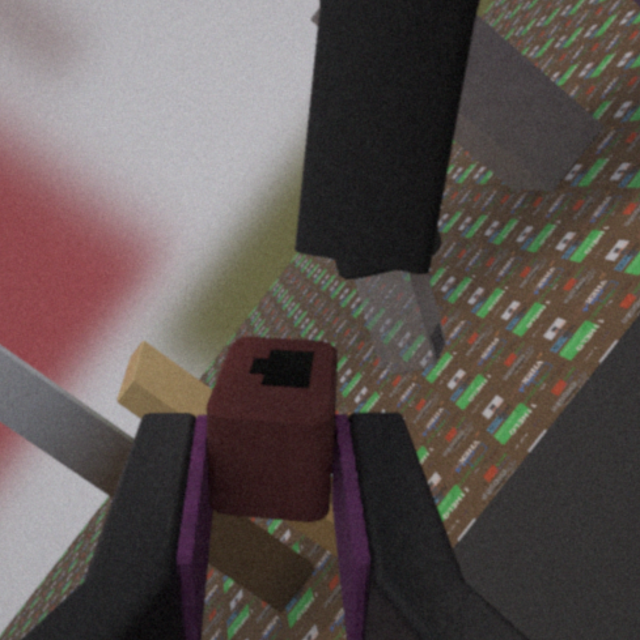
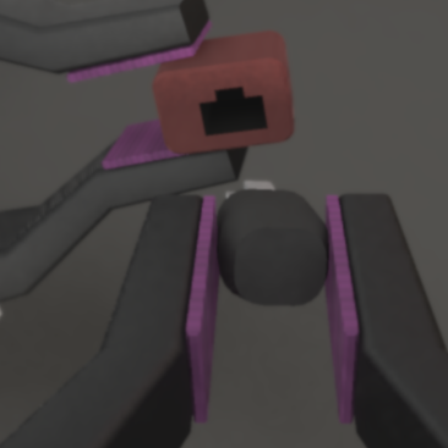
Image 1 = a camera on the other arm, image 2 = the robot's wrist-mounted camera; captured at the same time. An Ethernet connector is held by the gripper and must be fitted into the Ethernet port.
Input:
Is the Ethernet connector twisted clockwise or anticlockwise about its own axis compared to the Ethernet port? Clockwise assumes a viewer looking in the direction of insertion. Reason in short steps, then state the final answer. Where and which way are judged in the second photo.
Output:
Across its tip, its midline runs from (225, 208) to (285, 210)
Matched to the Ethernet port, that would run from (226, 214) to (284, 203)
So it's rolled about 13° clockwise
=> clockwise

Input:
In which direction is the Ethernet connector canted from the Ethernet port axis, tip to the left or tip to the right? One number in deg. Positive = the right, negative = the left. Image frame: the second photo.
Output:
-6

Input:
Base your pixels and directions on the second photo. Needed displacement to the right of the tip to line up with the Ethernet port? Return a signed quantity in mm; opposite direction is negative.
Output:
-5.7

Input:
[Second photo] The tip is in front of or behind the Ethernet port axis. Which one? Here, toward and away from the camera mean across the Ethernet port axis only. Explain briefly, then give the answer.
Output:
The second photo: tip at (255, 209), Ethernet port at (233, 115)
The first photo: tip at (419, 358), Ethernet port at (288, 367)
Let g be the gap along the axis, d the offset away from the second photo's camera, and s the offset to the right in the second photo
s ≈ 5.7 mm
In the second photo it looks 17.3 mm out along the axis: 0.44 g + 0.9 d - 0.05 s = 17.3
In the first photo it looks 1.7 mm out along the axis: 0.89 g - 0.15 d + 0.44 s = 1.7
Solving: g = 2.2 mm, d = 18.5 mm
=> behind

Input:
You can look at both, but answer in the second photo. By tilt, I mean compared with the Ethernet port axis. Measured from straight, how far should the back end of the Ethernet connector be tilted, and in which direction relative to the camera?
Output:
21°, away from the camera
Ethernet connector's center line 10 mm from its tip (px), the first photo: (401, 294)
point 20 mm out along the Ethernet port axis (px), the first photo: (290, 241)
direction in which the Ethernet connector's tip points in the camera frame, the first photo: [0.29, 0.95, 0.08]
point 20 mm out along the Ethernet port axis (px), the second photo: (226, 170)
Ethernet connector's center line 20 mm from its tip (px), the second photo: (268, 238)
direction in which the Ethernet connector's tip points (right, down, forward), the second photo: [-0.10, 0.00, 0.99]
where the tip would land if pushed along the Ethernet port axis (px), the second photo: (255, 202)
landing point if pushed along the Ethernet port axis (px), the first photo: (418, 372)

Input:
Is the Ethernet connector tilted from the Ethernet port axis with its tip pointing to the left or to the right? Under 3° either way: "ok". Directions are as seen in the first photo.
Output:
right

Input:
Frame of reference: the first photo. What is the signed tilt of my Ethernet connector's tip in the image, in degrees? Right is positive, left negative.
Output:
19°

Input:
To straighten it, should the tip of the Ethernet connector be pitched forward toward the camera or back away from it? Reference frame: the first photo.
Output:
The tip should be pitched back away from the camera.

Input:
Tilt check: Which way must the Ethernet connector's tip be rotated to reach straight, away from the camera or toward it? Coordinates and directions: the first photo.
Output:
The tip must be rotated 11° away from the camera.
